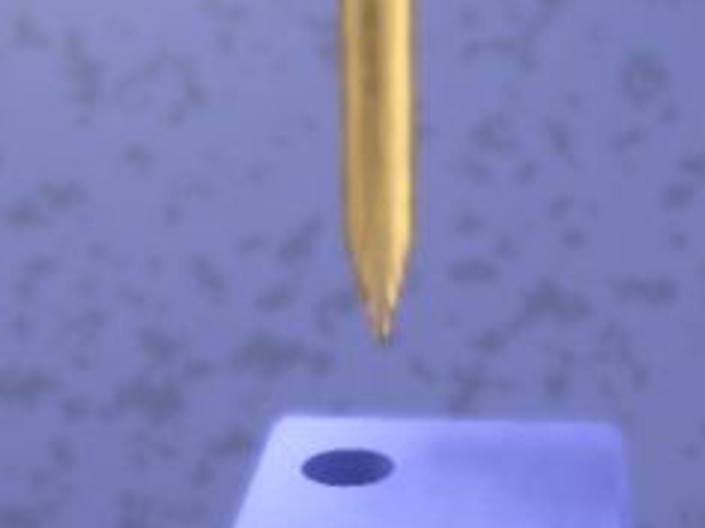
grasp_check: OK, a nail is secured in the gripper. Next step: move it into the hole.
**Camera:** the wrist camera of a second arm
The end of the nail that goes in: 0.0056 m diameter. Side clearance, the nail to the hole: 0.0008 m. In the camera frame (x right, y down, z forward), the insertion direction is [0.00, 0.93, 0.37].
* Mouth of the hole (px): (348, 467)
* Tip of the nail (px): (380, 340)
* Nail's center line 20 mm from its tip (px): (378, 75)
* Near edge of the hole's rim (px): (347, 486)
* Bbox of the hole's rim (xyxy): [300, 448, 395, 486]
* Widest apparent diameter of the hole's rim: 94 px
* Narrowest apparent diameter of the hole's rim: 38 px
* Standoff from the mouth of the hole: 9.0 mm
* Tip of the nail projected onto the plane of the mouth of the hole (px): (381, 448)
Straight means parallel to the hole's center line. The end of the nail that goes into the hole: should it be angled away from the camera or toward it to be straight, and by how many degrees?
Away from the camera, 5°
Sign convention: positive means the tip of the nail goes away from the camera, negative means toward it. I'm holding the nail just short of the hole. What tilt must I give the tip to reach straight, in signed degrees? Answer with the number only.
5
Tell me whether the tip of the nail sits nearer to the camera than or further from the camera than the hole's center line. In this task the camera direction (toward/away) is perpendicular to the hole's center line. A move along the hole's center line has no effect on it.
Further
